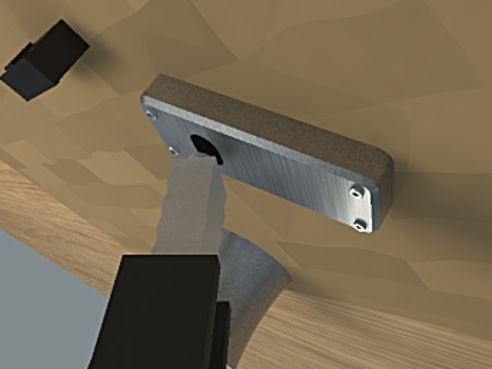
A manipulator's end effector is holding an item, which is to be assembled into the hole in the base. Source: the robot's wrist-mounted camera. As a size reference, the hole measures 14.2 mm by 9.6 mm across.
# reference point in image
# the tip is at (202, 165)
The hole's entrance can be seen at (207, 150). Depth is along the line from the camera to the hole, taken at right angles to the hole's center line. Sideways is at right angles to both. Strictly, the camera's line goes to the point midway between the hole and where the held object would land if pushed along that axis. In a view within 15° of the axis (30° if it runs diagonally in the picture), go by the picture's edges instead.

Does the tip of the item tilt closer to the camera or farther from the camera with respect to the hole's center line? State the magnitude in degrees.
Farther, 26 degrees
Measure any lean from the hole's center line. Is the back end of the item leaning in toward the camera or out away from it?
toward
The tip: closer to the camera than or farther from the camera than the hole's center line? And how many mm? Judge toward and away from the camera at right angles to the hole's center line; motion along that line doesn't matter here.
Farther, 3 mm
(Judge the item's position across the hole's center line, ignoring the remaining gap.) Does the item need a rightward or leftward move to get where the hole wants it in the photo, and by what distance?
Leftward, 2 mm
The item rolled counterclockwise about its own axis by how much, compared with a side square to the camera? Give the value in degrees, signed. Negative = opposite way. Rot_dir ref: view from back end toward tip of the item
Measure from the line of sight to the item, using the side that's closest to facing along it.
20
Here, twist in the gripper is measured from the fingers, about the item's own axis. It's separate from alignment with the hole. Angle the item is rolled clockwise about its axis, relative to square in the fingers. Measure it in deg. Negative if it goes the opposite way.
-4
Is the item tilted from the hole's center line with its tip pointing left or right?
Left
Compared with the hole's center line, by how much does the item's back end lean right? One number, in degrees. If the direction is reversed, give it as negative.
18
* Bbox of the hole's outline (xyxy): [191, 135, 222, 164]
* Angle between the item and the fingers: 0 degrees
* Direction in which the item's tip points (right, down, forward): [0.00, -0.81, 0.59]
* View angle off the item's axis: 46 degrees
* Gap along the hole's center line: 4 mm
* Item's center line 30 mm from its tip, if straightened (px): (148, 241)
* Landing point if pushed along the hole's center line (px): (209, 156)
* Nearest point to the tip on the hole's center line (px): (199, 160)
